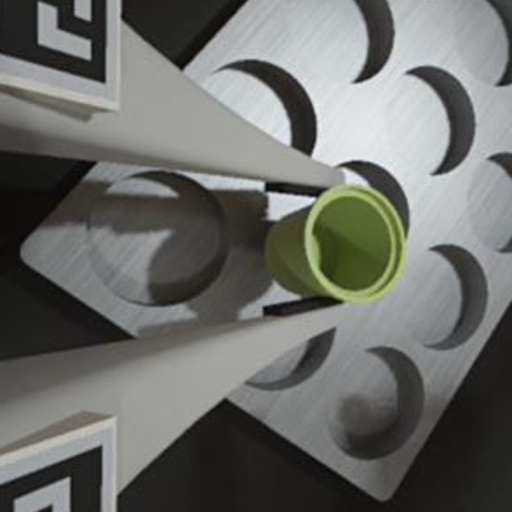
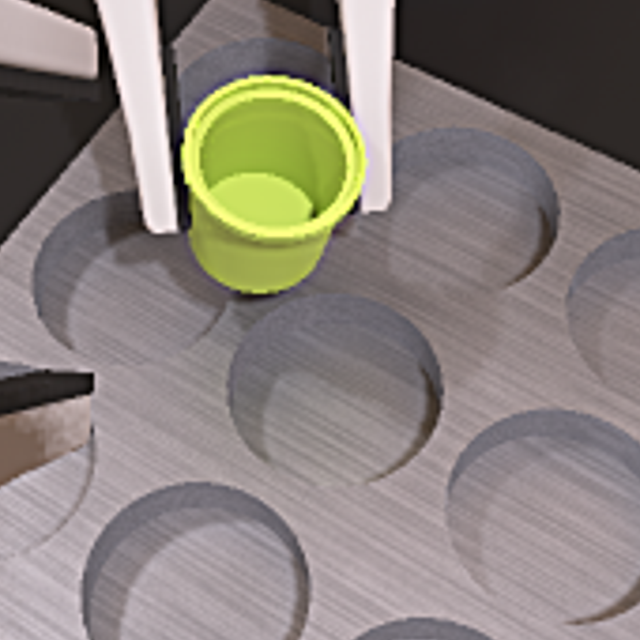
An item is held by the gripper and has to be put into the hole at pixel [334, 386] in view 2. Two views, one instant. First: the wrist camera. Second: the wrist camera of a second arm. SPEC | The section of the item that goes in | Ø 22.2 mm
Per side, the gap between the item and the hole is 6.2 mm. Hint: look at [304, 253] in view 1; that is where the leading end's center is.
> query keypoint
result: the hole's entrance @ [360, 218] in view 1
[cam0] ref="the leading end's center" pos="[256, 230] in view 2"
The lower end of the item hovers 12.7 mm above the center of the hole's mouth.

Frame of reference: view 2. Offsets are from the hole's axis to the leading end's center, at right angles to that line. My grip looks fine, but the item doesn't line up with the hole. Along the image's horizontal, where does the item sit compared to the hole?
To the left of it.

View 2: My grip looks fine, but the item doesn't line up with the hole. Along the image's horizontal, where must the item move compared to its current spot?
To the right of it.

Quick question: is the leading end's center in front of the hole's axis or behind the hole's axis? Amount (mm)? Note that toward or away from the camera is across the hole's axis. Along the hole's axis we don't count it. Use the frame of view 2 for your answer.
22.2 mm behind

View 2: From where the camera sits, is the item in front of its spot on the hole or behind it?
behind

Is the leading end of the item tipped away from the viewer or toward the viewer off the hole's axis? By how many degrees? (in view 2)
6.3° away

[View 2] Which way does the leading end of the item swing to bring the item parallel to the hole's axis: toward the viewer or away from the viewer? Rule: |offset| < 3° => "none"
toward

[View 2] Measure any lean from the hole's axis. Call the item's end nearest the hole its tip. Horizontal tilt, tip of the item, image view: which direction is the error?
Left

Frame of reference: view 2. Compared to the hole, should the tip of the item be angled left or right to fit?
Right.
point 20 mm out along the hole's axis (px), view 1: [394, 217]
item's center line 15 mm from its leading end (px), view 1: [334, 247]
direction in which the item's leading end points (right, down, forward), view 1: [-0.59, 0.11, 0.80]
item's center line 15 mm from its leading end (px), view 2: [267, 187]
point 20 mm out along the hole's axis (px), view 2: [334, 326]
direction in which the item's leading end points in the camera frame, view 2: [-0.07, 0.45, 0.89]
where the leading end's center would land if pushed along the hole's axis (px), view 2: [260, 271]
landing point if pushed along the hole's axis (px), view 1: [286, 251]

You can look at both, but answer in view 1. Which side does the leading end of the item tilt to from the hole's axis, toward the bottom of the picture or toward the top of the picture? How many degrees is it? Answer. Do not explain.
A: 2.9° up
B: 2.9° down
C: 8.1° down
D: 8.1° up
C
